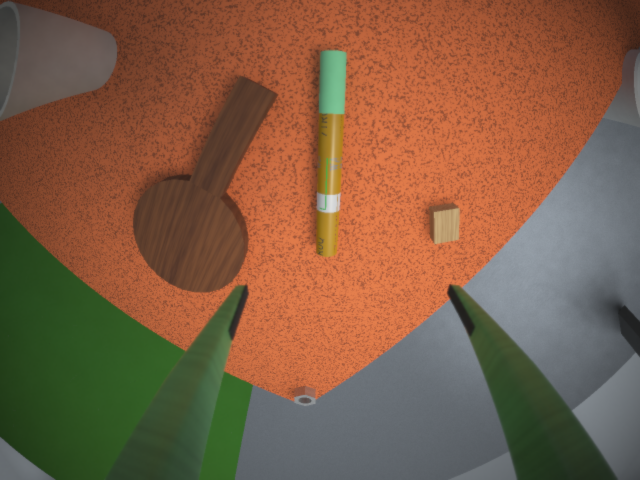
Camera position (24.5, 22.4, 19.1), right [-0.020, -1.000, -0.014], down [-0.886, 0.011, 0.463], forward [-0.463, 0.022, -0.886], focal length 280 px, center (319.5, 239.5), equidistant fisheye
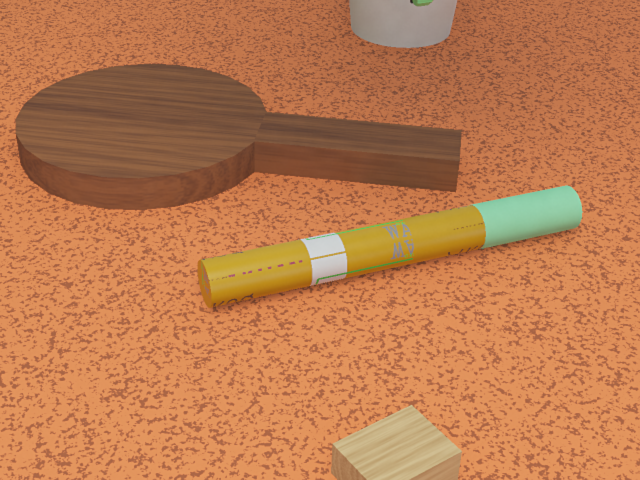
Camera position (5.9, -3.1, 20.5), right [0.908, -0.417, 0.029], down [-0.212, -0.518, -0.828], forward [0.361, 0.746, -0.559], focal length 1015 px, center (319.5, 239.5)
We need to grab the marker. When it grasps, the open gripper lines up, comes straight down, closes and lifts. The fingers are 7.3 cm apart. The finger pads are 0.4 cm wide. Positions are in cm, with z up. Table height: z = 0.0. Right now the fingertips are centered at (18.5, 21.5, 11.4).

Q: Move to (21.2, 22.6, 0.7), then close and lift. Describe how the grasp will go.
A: It's held firmly, and lifts cleanly.

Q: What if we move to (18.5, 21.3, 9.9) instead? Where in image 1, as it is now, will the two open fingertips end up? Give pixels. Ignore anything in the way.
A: (260, 267) and (439, 267)

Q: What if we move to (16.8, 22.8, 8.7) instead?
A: (241, 283) and (395, 285)

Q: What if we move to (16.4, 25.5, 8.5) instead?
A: (193, 285) and (336, 290)

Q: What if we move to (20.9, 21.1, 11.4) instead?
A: (248, 226) and (471, 229)
